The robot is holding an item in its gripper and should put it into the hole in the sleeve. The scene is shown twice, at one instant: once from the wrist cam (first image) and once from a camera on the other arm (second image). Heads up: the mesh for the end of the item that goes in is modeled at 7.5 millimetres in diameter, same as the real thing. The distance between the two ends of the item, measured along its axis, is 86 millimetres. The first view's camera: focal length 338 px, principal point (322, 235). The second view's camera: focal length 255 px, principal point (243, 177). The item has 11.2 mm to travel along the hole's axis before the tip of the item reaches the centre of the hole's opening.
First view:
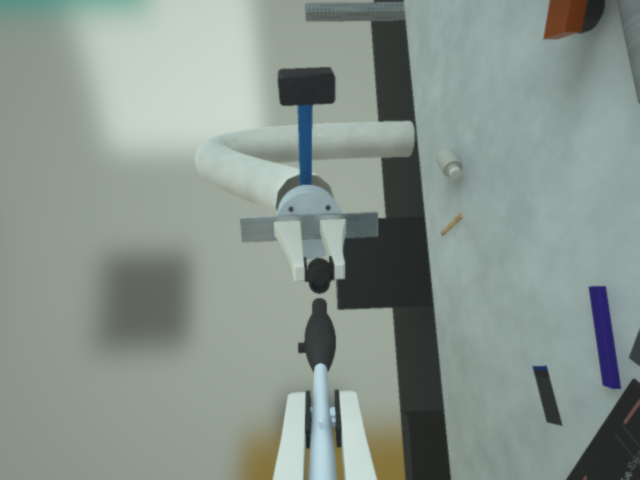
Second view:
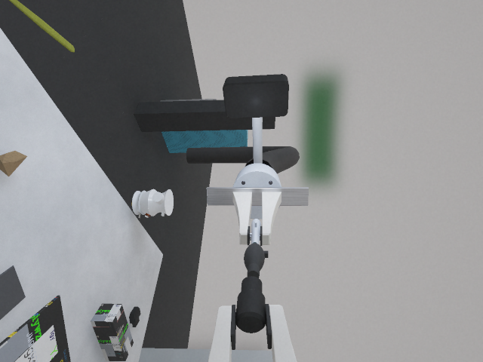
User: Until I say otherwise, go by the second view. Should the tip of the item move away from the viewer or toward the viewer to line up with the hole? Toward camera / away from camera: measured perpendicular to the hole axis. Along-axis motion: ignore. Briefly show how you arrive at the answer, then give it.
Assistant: The second view: tip at (253, 276), hole at (251, 283)
The first view: tip at (319, 303), hole at (319, 284)
Let g be the gap along the axis, d the offset away from the second view's camera, and s the offset to the right in the second view
s ≈ 0.5 mm
In the second view it looks 4.3 mm out along the axis: 0.73 g - 0.68 d = 4.3
In the first view it looks 9.7 mm out along the axis: 0.4 g + 0.92 d + 0.04 s = 9.7
Solving: g = 11.2 mm, d = 5.7 mm
=> Toward

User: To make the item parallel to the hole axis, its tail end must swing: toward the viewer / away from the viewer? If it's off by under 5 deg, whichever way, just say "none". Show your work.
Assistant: Tip at (253, 276)
50 mm back along its center line: (255, 241)
If it were straight, that would be at (254, 227)
The difference has a component of 13.6 px away from the viewer
At about 1.04 px/mm, that's 13.6 / 1.04 = 13.1 mm
Its tail end leans asin(13.1 / 50) = 15° that way, so its tip points toward the viewer
=> Toward

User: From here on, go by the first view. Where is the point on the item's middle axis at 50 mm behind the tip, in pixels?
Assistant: (321, 390)

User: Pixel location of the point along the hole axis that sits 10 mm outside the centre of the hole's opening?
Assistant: (319, 291)

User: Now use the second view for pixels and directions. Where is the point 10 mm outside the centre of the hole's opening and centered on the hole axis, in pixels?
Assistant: (252, 270)

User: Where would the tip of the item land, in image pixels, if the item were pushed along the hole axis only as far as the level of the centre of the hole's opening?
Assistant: (252, 291)

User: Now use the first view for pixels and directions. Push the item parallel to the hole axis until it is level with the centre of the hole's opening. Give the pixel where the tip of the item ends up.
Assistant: (319, 293)

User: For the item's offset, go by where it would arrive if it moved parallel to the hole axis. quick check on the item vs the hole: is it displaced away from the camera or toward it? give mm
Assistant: away from the camera, 5.7 mm

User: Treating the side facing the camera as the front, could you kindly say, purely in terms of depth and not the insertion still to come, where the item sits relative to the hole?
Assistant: Behind it

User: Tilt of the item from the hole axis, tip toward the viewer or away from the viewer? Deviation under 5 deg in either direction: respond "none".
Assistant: Toward

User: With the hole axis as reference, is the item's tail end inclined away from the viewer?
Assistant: Yes
